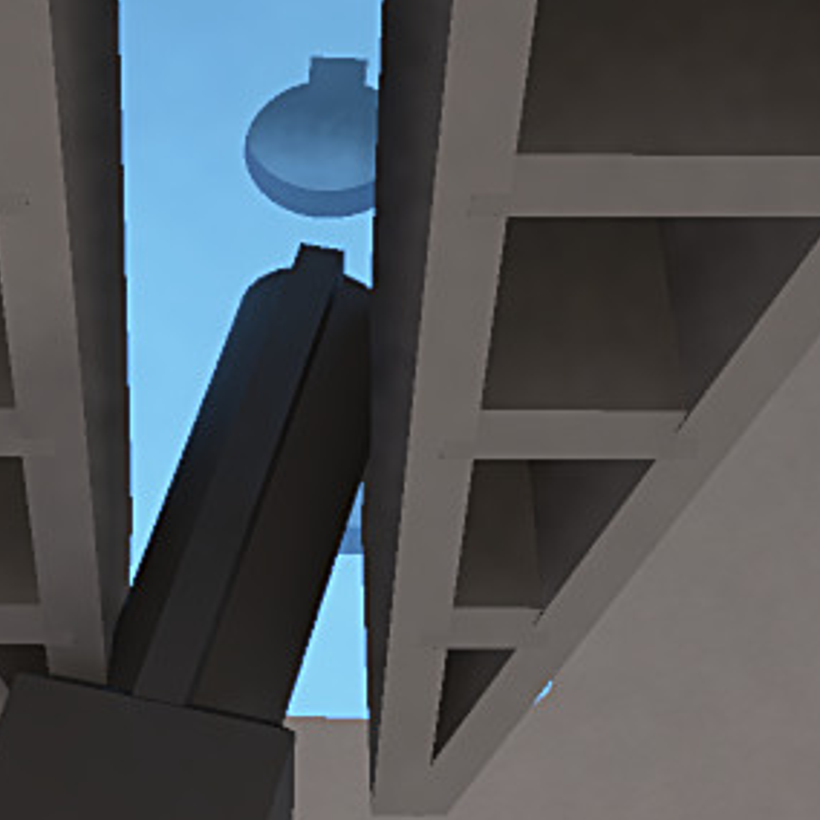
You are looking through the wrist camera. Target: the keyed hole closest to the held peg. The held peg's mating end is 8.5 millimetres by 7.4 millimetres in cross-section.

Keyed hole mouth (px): (330, 150)
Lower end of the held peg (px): (321, 328)
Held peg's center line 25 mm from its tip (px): (159, 784)
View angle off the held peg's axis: 46°
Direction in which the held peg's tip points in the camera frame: [0.28, -0.75, 0.61]

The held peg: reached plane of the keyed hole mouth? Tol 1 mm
No
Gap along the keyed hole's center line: 13.0 mm
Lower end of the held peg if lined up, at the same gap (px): (335, 335)

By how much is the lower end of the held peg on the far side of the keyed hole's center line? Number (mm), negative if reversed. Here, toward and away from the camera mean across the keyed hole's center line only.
-0.4

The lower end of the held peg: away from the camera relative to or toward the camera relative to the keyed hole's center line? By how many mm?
Toward, 0.4 mm

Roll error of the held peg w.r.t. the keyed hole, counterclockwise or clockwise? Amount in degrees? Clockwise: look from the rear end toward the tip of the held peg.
Counterclockwise, 3°

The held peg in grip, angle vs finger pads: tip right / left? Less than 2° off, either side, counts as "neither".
Right

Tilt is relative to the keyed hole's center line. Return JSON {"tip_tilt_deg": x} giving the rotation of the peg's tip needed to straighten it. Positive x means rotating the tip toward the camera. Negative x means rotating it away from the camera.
{"tip_tilt_deg": -2}

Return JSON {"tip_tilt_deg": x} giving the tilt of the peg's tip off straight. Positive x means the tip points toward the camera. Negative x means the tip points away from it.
{"tip_tilt_deg": 2}

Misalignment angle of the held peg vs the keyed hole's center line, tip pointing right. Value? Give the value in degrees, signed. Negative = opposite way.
+15

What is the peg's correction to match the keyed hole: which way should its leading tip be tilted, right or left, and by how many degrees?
Left, 15 degrees
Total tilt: 15°
